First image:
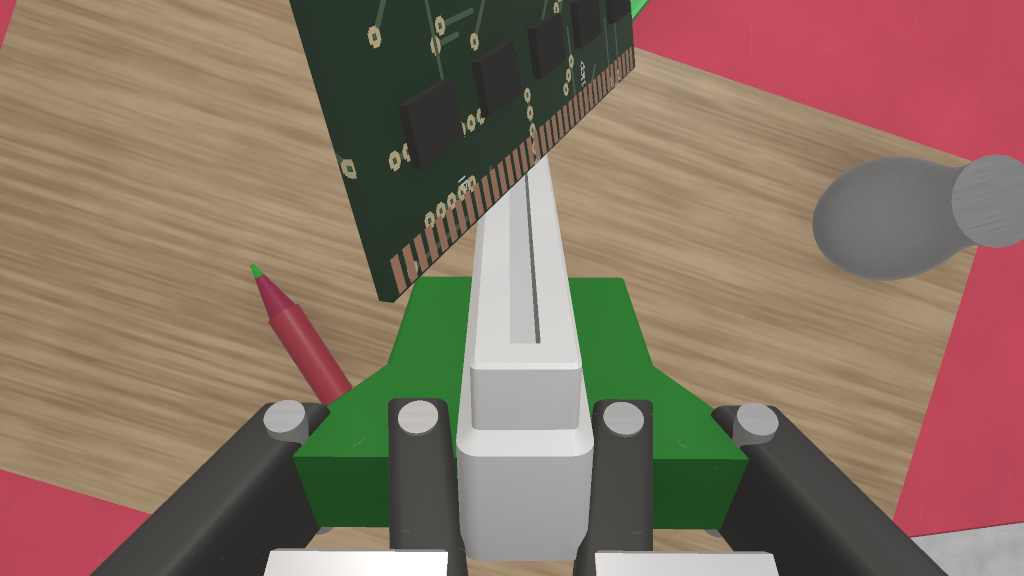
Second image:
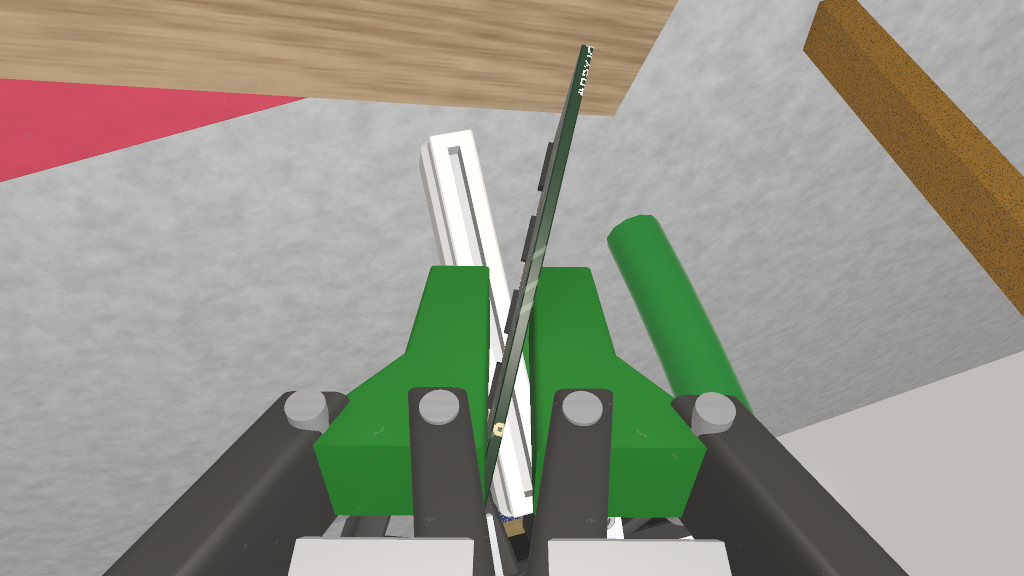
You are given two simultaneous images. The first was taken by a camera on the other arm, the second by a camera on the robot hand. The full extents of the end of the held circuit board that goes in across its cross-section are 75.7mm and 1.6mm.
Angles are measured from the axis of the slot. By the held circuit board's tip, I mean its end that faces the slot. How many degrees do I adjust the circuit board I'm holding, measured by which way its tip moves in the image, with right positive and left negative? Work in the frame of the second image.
-8.3°
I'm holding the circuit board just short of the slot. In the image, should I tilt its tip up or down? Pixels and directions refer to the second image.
Down
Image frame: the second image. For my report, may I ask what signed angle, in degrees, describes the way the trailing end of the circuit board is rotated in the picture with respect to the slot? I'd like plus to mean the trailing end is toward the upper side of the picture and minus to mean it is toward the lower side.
-4.6°
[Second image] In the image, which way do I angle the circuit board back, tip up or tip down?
Tip down
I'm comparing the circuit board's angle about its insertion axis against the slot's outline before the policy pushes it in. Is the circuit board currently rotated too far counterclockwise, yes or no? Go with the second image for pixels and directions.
No.
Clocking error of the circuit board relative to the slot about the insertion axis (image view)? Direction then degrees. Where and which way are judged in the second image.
CW 25.7 deg
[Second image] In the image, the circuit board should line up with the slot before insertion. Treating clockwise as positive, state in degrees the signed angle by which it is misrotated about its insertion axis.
+25.7°
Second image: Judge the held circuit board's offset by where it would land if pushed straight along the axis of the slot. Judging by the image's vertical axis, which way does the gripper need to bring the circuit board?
Up
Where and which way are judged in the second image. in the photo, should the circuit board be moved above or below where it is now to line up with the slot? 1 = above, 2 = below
1
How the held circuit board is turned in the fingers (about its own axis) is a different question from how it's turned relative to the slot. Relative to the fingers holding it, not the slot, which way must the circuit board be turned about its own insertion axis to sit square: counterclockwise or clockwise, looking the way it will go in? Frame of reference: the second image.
Counterclockwise
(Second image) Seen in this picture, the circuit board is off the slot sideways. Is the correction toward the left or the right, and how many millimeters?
Toward the left, 4 mm
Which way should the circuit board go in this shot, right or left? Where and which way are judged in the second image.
It should go left.
